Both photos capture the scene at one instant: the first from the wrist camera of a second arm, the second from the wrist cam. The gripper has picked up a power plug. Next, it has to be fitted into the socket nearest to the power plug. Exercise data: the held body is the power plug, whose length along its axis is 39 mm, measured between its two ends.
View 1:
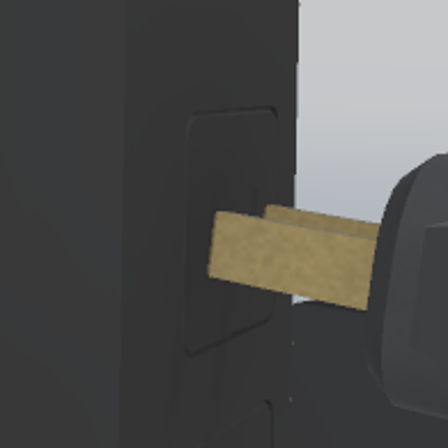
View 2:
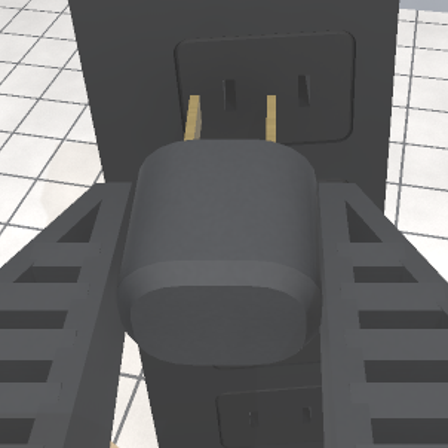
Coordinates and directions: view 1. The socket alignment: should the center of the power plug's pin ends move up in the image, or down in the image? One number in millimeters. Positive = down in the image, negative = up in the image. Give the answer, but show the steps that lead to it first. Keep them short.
Tip at x=238, y=238, socket at x=234, y=224
Gap along the axis ≈ 2.2 mm
Pushed straight in, it lands at x=215, y=236
Its miss has a component of 13.7 px down in the image
Scale that way ≈ 9.77 px/mm
Offset = 13.7 / 9.77 = 1.4 mm
Answer: -1.4
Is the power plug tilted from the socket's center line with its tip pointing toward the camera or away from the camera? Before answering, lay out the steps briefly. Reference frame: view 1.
Tip at x=238, y=238
10 mm back along its center line: x=343, y=259
If it were straight, that would be at x=346, y=247
The difference has a component of 1.5 px toward the camera
At about 2.72 px/mm, that's 1.5 / 2.72 = 0.6 mm
Its rear end leans asin(0.6 / 10) = 3° that way, so its tip points away from the camera
Answer: Away
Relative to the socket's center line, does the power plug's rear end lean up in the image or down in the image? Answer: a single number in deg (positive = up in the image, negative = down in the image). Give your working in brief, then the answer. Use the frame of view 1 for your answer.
Tip at x=238, y=238
10 mm back along its center line: x=343, y=259
If it were straight, that would be at x=346, y=247
The difference has a component of 11.3 px down in the image
At about 10.54 px/mm, that's 11.3 / 10.54 = 1.1 mm
Its rear end leans asin(1.1 / 10) = 6° that way, so its tip points up in the image
Answer: -6
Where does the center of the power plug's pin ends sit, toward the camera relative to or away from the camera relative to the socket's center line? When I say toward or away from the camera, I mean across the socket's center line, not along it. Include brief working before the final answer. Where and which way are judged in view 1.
View 1: tip at x=238, y=238, socket at x=234, y=224
View 2: tip at x=233, y=107, socket at x=267, y=93
Let g be the gap along the axis, d the offset away from view 1's camera, and s the offset downward in view 1
s ≈ 1.4 mm
In view 1 it looks 0.4 mm out along the axis: 0.95 g + 0.3 d = 0.4
In view 2 it looks -5.8 mm across the axis (right is positive): 0.99 d - 0.15 s = -5.8
Solving: g = 2.2 mm, d = -5.6 mm
Answer: Toward
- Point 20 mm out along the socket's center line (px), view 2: x=274, y=177
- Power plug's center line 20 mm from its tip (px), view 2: x=227, y=204
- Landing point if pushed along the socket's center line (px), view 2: x=233, y=98
